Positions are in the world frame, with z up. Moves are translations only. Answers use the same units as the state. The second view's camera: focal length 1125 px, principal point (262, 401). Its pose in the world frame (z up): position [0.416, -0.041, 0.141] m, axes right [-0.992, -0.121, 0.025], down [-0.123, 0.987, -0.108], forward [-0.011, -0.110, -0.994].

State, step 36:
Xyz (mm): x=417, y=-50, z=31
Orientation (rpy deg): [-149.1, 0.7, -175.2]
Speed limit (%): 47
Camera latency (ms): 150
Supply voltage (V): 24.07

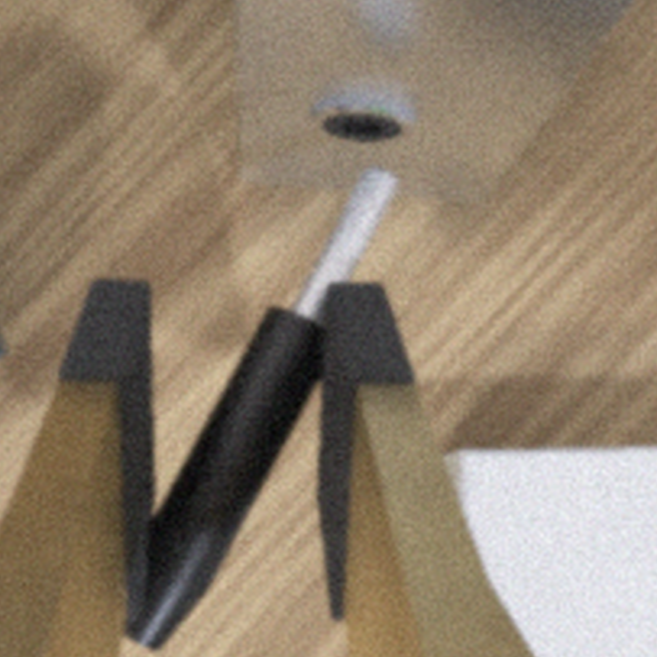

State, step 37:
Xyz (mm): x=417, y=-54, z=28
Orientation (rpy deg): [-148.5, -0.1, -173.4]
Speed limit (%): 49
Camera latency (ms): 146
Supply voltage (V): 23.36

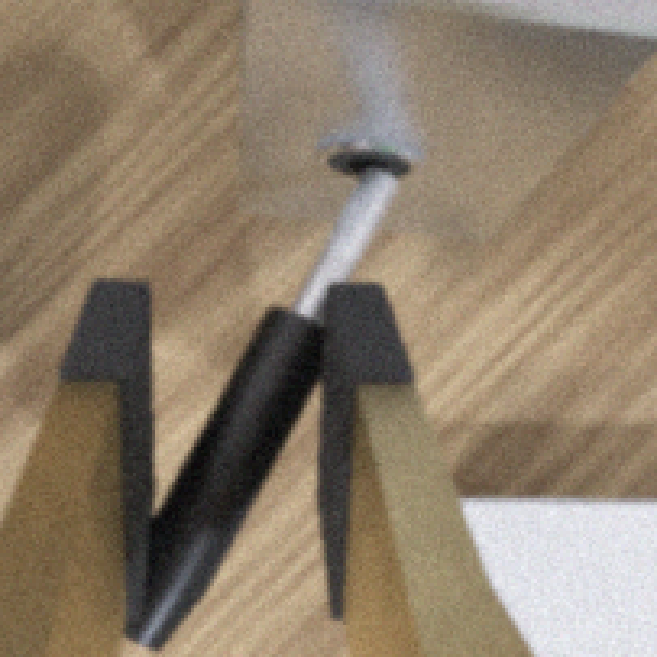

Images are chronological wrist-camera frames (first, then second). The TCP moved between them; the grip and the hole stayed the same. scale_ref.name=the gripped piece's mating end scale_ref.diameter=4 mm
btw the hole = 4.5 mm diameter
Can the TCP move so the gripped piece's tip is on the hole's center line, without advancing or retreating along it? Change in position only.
x=2, y=0, z=0
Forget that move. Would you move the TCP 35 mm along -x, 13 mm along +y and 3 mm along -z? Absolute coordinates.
x=382, y=-41, z=25
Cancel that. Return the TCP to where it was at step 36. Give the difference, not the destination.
x=0, y=4, z=3
